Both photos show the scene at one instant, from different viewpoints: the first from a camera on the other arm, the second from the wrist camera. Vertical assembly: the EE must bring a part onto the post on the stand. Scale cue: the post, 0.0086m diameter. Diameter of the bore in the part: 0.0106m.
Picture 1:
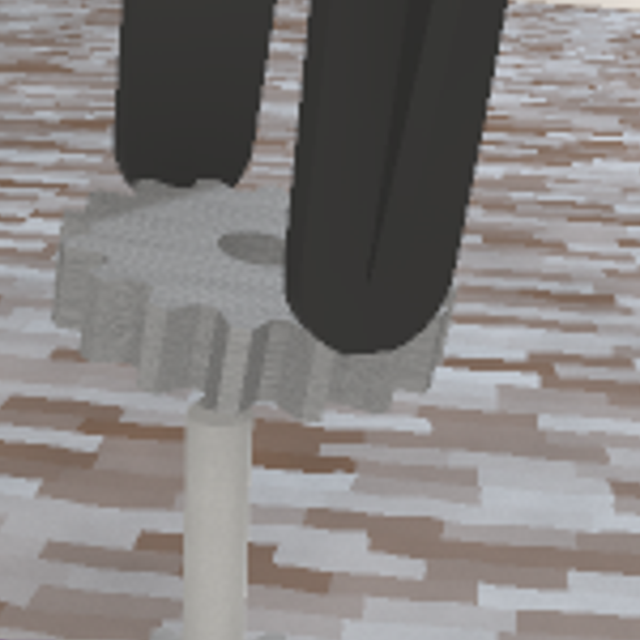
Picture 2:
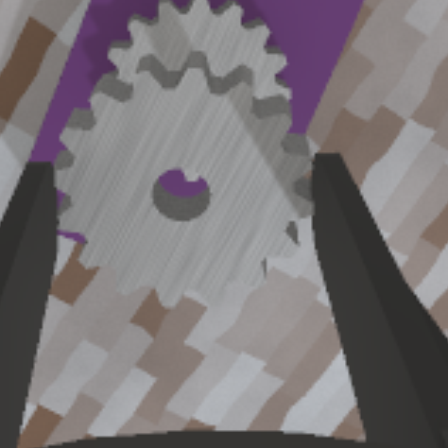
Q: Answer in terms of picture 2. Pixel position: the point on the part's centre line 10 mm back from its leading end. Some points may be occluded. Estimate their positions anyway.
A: (181, 194)

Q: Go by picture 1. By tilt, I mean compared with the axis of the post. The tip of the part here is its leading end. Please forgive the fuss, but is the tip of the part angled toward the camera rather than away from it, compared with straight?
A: No

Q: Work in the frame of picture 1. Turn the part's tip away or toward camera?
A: toward

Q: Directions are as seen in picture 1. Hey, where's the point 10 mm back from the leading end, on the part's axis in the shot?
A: (259, 251)

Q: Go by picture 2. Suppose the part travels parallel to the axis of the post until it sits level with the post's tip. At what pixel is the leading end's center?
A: (181, 152)

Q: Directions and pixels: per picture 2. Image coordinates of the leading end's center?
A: (184, 172)

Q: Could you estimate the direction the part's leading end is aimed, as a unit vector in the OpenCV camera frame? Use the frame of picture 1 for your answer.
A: [-0.15, 0.92, 0.35]

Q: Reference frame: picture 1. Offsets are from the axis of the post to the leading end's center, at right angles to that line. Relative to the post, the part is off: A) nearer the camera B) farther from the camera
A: A

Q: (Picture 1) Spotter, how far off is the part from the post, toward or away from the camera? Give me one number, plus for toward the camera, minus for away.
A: +5.2 mm

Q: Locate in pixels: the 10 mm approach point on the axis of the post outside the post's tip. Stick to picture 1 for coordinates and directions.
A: (222, 329)

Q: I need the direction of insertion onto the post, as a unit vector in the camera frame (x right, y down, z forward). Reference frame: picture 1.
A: [-0.03, 0.95, 0.30]

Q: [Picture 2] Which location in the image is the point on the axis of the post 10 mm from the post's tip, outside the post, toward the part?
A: (214, 163)

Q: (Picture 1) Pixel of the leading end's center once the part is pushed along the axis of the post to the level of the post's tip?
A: (243, 419)

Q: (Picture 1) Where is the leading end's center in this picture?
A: (246, 326)

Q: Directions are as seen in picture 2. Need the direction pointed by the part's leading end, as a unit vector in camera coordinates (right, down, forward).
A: [0.08, -0.30, 0.95]

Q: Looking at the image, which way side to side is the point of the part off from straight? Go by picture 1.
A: Left

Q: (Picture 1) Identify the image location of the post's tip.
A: (220, 402)

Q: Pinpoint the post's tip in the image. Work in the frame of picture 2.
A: (210, 148)
